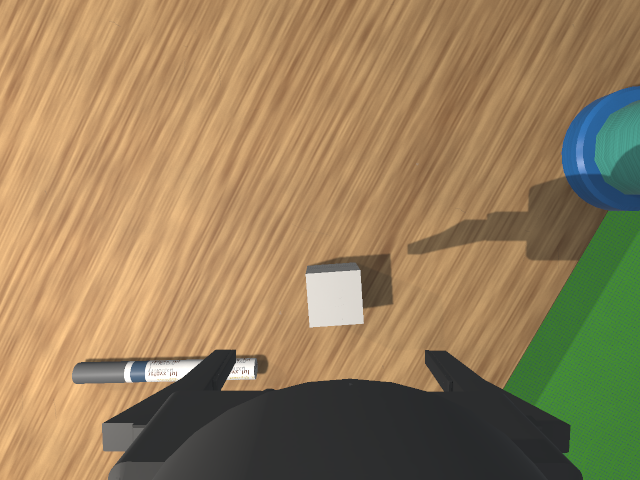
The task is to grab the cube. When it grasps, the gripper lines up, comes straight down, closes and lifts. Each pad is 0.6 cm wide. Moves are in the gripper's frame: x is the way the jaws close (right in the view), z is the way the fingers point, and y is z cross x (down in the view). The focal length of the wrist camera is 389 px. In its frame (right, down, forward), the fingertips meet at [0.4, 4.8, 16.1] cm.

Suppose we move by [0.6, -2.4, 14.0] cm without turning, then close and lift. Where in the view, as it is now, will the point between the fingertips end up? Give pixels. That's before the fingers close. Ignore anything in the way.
[332, 255]

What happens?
The fingers miss it, and close on air.

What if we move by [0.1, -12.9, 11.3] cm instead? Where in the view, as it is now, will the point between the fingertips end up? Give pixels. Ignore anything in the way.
[328, 107]

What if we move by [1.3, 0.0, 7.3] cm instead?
[349, 309]

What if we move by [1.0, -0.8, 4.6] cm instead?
[347, 308]

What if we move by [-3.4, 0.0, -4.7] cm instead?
[218, 417]

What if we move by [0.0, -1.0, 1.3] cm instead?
[329, 322]

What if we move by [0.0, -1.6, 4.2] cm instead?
[328, 295]

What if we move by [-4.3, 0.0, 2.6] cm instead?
[239, 335]

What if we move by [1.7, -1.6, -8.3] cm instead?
[429, 438]
